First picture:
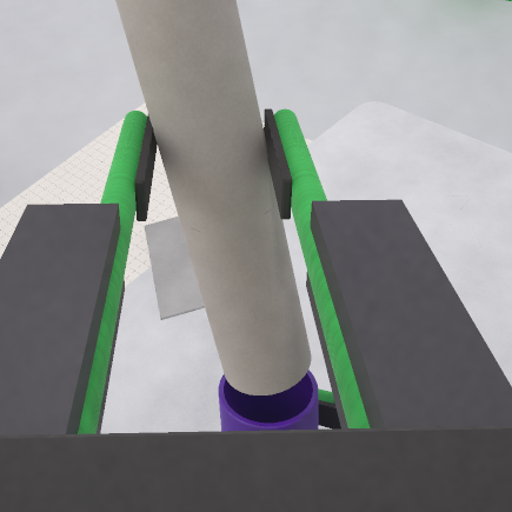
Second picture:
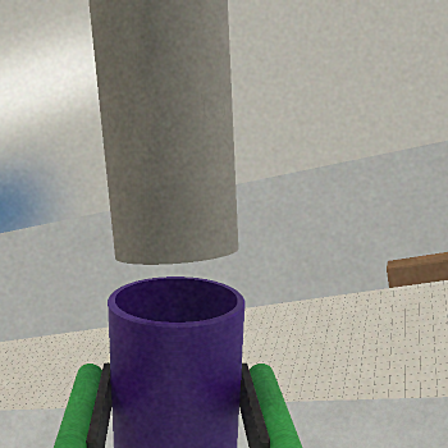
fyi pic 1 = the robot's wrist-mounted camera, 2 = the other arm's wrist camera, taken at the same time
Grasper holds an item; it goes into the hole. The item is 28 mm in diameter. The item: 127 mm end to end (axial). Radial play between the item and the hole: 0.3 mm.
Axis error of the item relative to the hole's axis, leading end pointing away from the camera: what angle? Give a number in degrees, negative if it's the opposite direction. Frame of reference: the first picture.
0.8
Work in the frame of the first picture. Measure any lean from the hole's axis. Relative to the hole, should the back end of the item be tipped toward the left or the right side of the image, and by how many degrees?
Toward the right side, 9.1 degrees
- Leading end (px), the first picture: (266, 361)
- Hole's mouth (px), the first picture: (268, 387)
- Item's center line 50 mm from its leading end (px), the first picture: (233, 228)
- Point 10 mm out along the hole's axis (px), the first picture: (267, 363)
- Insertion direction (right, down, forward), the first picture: [0.06, 0.90, 0.42]
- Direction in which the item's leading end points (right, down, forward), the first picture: [0.22, 0.88, 0.42]
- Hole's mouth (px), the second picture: (176, 298)
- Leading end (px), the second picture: (176, 252)
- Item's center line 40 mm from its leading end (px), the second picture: (162, 59)
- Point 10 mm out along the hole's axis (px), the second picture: (176, 257)
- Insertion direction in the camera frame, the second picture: [0.00, 0.89, 0.46]
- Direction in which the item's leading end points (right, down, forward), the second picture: [0.08, 0.94, 0.34]
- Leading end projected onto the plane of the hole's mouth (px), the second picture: (176, 298)
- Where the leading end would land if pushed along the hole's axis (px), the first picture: (268, 387)
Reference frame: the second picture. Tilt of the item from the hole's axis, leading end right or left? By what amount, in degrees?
Right, 4.6°
